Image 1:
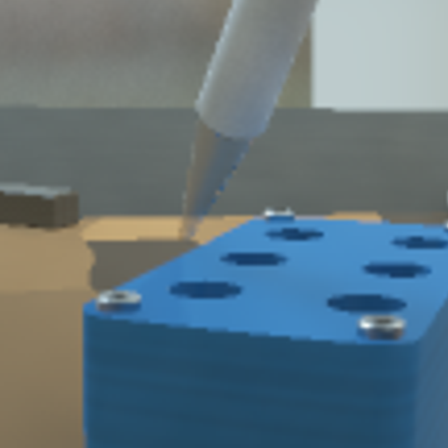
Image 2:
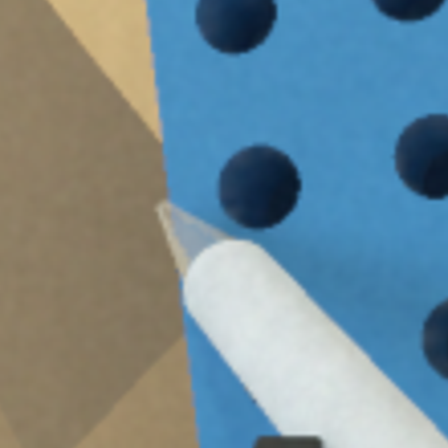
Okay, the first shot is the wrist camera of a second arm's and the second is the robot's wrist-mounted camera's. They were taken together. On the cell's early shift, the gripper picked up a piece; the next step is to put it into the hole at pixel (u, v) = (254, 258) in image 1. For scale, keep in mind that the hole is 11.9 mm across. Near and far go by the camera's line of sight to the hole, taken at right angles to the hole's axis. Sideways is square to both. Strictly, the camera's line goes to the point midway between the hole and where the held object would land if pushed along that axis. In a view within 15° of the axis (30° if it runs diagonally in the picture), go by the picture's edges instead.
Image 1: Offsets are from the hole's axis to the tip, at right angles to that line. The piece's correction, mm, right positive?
12.6 mm
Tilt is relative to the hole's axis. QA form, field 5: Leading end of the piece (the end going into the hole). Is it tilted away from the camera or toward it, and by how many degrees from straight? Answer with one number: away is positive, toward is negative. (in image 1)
38°
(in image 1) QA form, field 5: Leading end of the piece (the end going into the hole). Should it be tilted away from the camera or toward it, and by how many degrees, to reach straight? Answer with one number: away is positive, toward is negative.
-38°
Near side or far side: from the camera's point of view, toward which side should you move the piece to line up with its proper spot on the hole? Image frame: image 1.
Near side
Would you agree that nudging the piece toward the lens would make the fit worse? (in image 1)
No
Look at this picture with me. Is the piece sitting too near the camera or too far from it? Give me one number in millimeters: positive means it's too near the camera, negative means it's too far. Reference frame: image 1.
-3.1 mm
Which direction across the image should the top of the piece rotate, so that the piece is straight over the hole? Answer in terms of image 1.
Left
